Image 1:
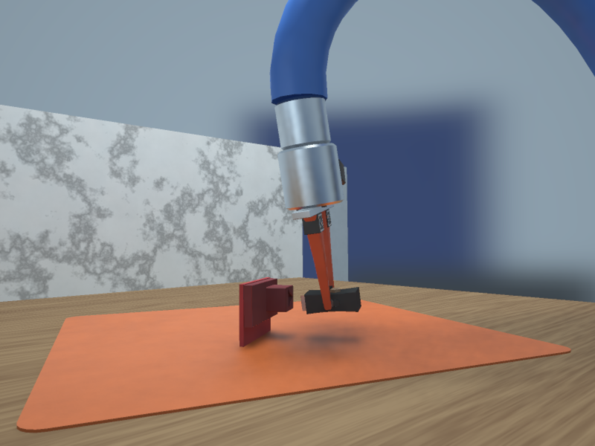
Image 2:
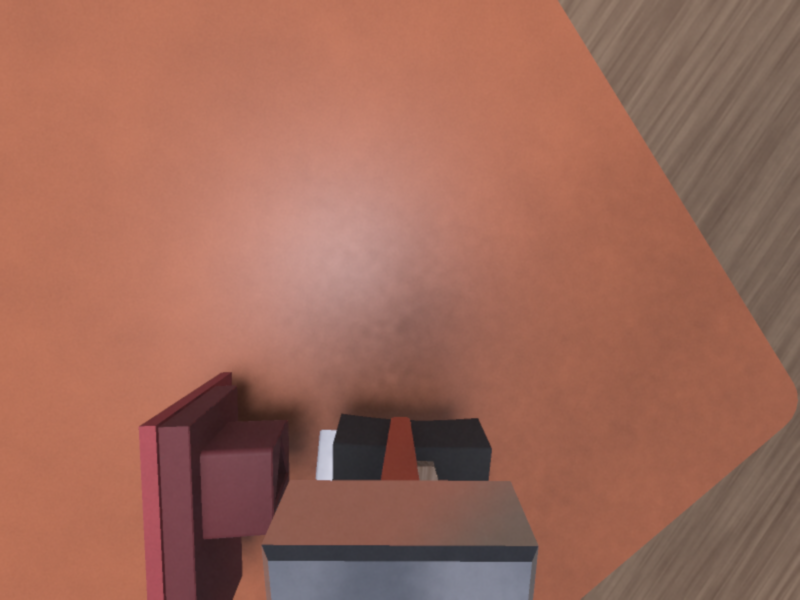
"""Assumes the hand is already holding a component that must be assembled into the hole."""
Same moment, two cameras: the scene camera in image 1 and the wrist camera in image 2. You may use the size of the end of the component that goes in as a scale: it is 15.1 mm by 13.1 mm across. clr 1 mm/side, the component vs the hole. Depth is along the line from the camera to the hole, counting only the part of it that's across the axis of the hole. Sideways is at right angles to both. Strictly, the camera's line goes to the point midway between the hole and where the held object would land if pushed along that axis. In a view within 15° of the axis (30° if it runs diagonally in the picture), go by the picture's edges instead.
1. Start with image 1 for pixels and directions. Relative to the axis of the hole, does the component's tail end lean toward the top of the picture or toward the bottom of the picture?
up
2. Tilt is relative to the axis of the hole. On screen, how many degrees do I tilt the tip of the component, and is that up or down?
4.3°, up
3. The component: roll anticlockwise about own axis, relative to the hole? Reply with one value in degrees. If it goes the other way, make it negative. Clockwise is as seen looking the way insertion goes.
+7.9
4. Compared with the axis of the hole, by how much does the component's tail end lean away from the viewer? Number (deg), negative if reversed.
-2.9
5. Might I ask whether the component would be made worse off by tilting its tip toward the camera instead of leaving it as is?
No
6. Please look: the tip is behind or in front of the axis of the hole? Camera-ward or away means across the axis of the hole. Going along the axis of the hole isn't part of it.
behind
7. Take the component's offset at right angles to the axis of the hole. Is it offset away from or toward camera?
Away
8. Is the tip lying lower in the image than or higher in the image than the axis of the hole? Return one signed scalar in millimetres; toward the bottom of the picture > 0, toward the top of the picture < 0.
+3
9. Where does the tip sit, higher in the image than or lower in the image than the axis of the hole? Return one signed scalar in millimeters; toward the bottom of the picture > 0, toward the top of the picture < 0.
+3
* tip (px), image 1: (302, 302)
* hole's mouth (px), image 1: (289, 298)
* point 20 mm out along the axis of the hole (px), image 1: (309, 298)
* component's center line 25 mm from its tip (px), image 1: (327, 300)
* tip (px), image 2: (320, 453)
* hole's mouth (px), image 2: (282, 472)
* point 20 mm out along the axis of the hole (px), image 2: (344, 468)
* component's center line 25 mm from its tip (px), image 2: (393, 455)
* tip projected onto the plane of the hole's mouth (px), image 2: (284, 455)
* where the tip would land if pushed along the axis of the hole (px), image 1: (290, 301)
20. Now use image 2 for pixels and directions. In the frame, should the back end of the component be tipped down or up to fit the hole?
up
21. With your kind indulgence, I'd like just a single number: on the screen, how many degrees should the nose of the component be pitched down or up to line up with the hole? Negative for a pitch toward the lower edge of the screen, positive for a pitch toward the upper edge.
-4.1°
